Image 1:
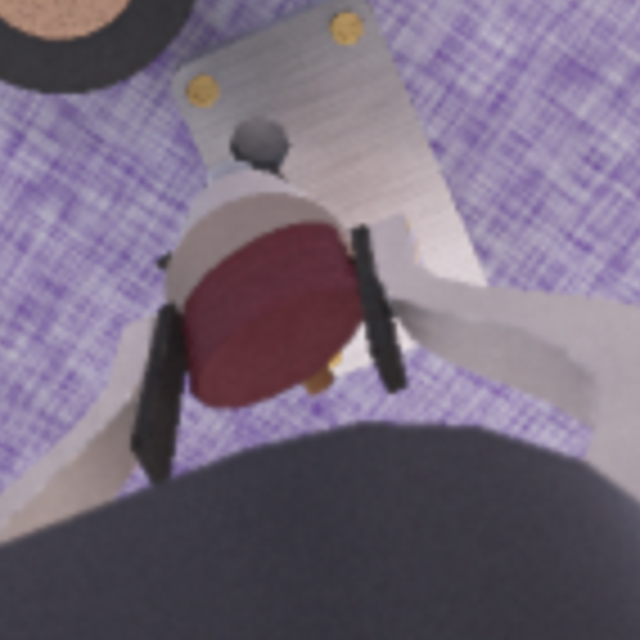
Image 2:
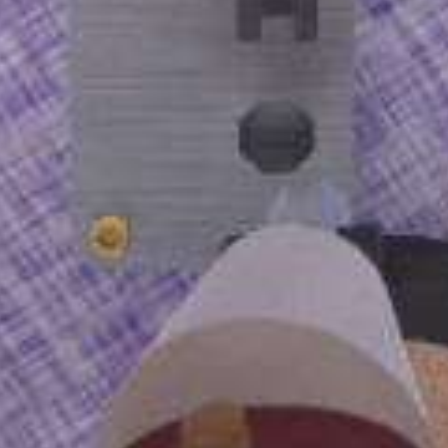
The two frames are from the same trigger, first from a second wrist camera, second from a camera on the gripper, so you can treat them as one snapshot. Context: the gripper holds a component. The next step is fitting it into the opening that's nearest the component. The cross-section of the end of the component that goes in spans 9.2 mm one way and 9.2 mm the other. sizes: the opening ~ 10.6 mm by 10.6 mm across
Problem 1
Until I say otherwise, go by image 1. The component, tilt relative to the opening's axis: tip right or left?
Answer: Left
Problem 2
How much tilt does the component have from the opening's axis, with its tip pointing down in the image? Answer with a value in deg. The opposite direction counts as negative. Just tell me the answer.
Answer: -1
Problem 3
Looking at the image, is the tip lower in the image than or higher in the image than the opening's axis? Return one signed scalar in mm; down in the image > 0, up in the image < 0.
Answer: 2
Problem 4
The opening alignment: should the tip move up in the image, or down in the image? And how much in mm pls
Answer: Up, 2 mm
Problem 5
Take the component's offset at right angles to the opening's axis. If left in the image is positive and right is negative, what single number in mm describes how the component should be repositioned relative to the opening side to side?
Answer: -4 mm
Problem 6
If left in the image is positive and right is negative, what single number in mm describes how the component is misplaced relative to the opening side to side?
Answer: +4 mm
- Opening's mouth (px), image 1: [259, 146]
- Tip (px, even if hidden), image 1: [233, 186]
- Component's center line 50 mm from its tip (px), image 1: [266, 299]
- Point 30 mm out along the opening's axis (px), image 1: [252, 191]
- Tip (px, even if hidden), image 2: [312, 216]
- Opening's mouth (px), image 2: [276, 136]
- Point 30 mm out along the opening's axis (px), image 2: [278, 264]
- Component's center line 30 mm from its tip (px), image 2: [283, 373]
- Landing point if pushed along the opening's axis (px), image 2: [306, 135]
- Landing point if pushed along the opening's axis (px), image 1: [240, 155]
